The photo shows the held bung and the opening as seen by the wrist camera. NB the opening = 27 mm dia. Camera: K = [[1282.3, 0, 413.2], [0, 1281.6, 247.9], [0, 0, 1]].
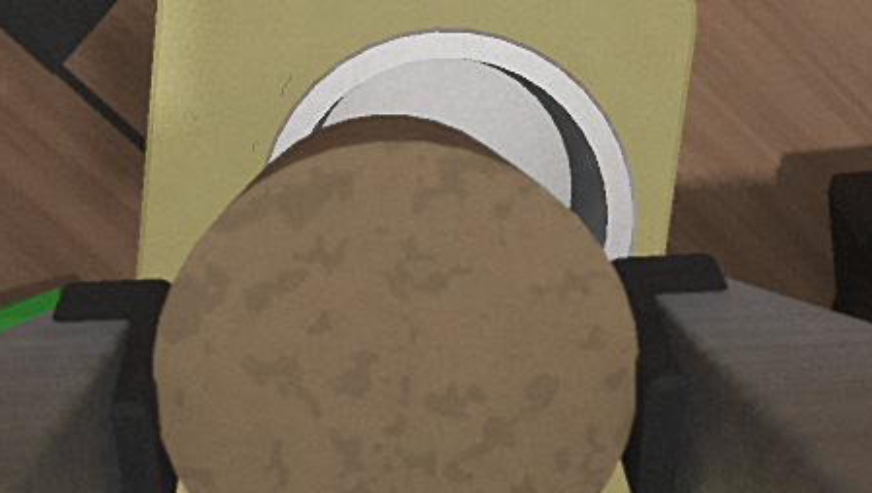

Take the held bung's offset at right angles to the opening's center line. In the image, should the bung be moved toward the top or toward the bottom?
Top

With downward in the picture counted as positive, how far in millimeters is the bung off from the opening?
+2.7 mm

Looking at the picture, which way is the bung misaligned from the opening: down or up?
Down

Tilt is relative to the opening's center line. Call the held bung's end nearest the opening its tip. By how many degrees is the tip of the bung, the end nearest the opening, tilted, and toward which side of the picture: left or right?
1.9° to the left

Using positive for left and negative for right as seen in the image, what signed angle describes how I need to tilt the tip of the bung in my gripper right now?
-1.9°

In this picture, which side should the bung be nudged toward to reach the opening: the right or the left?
It should be nudged toward the right.

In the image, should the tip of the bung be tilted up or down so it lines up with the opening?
down

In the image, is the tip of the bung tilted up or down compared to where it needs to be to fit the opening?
up

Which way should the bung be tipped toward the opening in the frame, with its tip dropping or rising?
dropping
